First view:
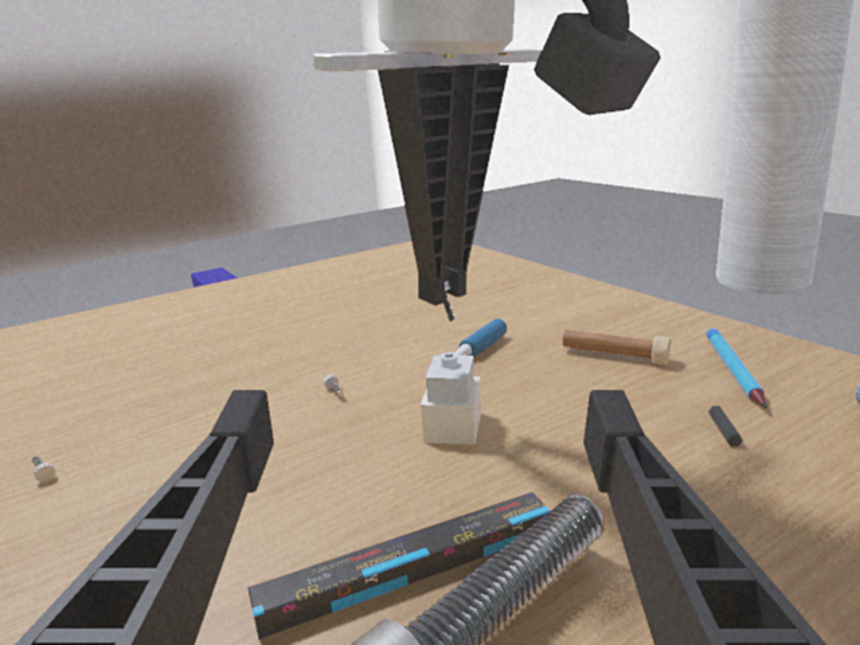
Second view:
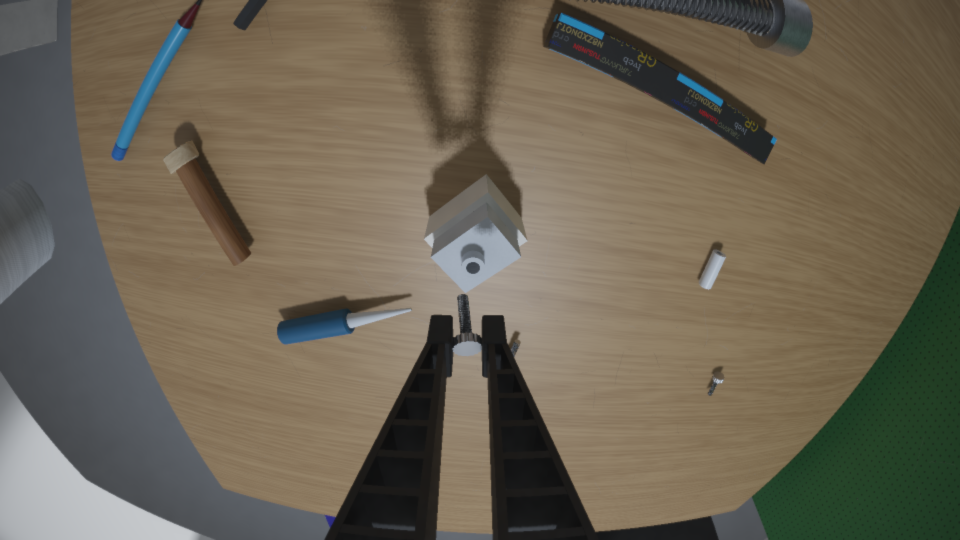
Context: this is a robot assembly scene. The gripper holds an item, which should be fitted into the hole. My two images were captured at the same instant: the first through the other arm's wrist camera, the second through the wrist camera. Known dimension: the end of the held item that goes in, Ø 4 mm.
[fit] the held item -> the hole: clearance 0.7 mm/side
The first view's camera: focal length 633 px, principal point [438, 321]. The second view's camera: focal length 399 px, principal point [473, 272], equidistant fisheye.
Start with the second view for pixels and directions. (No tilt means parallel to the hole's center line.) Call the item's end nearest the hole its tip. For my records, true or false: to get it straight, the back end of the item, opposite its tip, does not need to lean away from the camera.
True
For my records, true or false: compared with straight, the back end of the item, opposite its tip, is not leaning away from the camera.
False
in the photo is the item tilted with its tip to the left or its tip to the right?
left
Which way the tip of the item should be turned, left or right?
It should be turned to the right.
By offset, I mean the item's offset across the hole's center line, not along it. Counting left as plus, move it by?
-3.6 mm
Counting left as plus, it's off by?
3.6 mm
